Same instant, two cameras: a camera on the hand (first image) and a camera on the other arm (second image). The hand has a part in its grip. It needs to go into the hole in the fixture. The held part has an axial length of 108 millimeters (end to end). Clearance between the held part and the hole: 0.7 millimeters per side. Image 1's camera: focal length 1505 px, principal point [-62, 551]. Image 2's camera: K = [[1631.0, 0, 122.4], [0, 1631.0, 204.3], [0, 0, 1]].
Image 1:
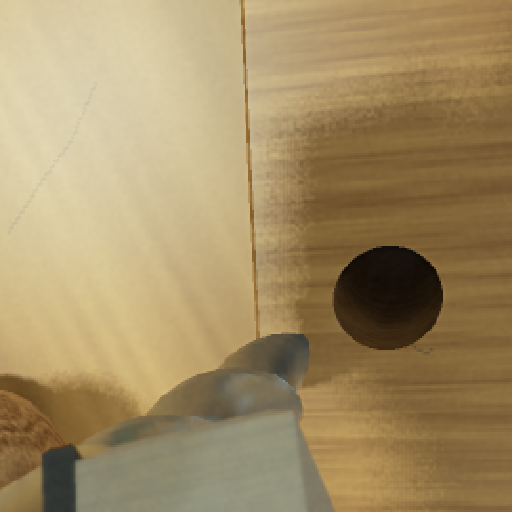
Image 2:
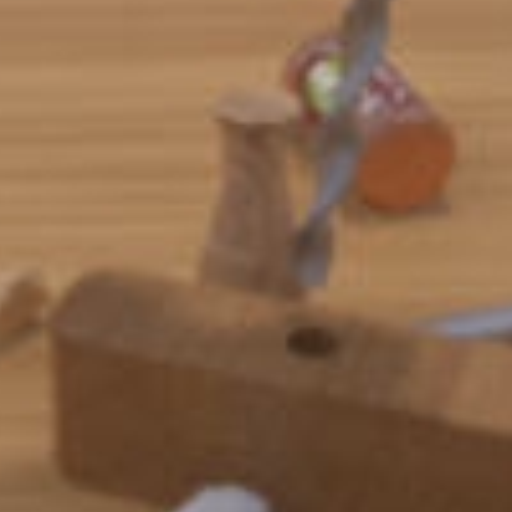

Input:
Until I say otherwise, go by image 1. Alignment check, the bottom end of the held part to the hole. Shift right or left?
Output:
Right
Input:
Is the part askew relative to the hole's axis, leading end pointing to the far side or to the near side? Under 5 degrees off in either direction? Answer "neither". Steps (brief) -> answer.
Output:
Leading end at [282, 376]
20 mm back along its center line: [237, 410]
If it were straight, that would be at [258, 441]
The difference has a component of 24.5 px to the near side
At about 10.7 px/mm, that's 24.5 / 10.7 = 2.3 mm
Its tail end leans asin(2.3 / 20) = 7° that way, so its leading end points to the far side
Final answer: Far side
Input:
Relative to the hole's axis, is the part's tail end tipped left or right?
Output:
Left
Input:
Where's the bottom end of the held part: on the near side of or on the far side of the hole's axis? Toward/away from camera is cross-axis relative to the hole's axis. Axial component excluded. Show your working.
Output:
Image 1: leading end at [282, 376], hole at [387, 298]
Image 2: leading end at [303, 278], hole at [314, 343]
Let g be the gap along the axis, d the offset away from image 1's camera, and s the offset to the right in image 1
s ≈ -7.9 mm
In image 1 it looks 8.9 mm out along the axis: 0.24 g + 0.96 d + 0.1 s = 8.9
In image 2 it looks 12.5 mm out along the axis: 0.84 g + 0.29 d - 0.47 s = 12.5
Solving: g = 7.6 mm, d = 8.2 mm
Final answer: Far side
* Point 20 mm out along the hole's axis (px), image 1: [377, 353]
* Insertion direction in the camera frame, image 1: [0.30, -0.39, 0.87]
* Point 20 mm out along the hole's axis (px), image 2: [318, 253]
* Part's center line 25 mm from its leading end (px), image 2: [330, 164]
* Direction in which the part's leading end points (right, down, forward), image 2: [-0.16, 0.88, 0.45]
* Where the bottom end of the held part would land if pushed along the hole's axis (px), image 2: [301, 311]
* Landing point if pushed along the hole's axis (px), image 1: [290, 354]
